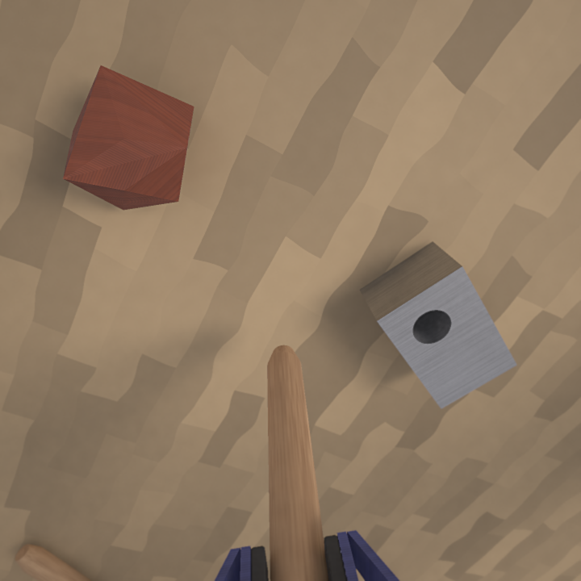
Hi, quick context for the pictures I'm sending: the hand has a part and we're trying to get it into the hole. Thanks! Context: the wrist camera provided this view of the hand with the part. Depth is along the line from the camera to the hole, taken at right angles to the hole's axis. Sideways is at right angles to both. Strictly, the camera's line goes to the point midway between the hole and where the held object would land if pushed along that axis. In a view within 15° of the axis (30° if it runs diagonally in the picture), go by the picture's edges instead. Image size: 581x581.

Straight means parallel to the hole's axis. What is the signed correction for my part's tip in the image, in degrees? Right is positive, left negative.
-3°
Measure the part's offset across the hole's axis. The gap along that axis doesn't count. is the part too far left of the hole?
yes
